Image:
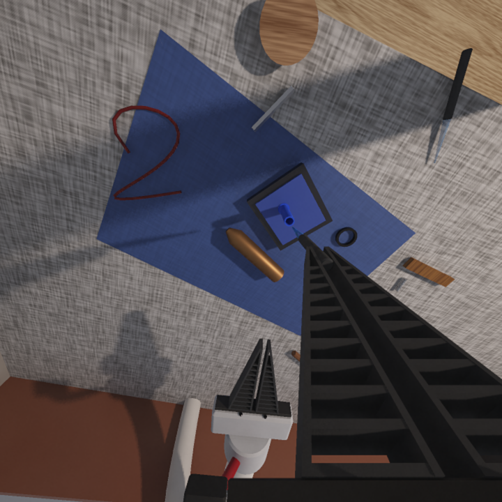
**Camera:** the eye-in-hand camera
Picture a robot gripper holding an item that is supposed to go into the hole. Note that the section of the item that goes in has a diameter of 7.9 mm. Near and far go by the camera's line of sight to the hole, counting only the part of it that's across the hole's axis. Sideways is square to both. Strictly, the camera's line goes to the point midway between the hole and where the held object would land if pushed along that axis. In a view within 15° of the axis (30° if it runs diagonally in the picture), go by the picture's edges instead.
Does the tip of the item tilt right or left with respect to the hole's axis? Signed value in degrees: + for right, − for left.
-5
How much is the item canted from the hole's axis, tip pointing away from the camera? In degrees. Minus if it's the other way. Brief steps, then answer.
If it were straight, the item would be seen about 24° from end-on
It's seen about 16° from end-on
Its tail end leans 24 - 16 = 8° towards the camera, so its tip points away from the camera
Final answer: 8
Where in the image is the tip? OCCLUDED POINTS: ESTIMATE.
x=292, y=227
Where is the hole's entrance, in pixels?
x=289, y=221
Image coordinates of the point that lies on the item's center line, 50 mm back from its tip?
x=302, y=238
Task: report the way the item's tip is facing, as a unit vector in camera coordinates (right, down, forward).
[0.00, -0.33, 0.95]
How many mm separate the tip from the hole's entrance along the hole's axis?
Can't tell exactly from this far: roughly 5 to 32 mm. A closer look would help.
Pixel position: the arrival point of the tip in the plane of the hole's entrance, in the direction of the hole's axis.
x=290, y=222
